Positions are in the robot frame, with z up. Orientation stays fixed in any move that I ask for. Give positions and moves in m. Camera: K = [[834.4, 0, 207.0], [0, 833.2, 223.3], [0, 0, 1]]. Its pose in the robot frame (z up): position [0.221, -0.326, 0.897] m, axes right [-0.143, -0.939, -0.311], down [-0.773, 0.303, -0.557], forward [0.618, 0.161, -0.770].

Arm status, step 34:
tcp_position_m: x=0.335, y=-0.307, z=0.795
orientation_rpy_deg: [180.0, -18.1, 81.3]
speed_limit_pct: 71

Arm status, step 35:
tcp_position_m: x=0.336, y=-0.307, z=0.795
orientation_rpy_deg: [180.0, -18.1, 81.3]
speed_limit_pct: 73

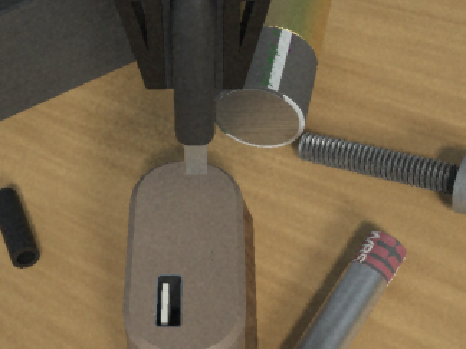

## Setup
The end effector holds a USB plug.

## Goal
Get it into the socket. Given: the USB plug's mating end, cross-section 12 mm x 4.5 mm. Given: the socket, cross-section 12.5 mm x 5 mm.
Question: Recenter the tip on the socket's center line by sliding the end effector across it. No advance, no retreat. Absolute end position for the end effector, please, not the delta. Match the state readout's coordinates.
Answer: x=0.316, y=-0.298, z=0.797

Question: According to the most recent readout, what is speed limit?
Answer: 73%

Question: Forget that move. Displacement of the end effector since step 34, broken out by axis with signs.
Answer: x=0.001, y=0.000, z=0.000
